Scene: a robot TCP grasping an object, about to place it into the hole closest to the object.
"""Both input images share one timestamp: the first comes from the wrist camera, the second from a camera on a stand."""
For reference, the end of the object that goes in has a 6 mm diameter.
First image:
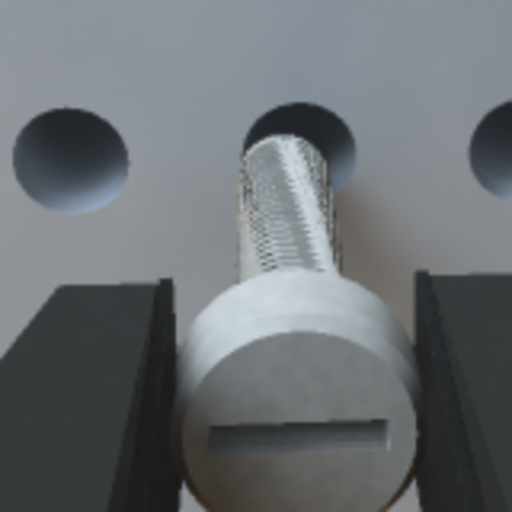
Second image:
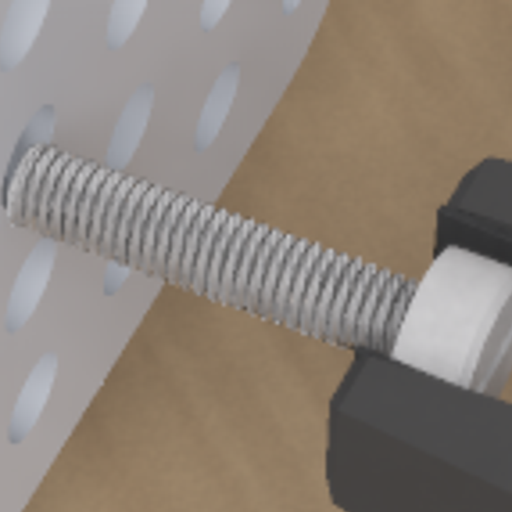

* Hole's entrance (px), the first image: (299, 156)
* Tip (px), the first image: (283, 176)
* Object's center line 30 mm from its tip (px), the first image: (297, 390)
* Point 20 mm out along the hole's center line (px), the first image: (308, 306)
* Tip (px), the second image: (25, 182)
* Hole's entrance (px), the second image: (28, 157)
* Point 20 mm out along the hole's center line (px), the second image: (296, 274)
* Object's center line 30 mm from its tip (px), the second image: (434, 335)
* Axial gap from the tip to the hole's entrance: 0 mm
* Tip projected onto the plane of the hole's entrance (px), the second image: (20, 180)
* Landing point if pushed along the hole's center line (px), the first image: (283, 174)

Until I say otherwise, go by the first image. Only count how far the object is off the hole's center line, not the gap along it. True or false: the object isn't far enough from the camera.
False

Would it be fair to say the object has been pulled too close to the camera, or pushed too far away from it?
pushed

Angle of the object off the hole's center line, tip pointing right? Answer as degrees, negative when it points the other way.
-1

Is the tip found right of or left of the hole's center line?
Left

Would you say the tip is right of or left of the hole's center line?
Left

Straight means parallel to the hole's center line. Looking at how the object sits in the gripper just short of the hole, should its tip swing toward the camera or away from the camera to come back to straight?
Its tip should swing 5° toward the camera.

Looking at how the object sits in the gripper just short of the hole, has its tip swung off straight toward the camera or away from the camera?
Its tip has swung 5° away from the camera.
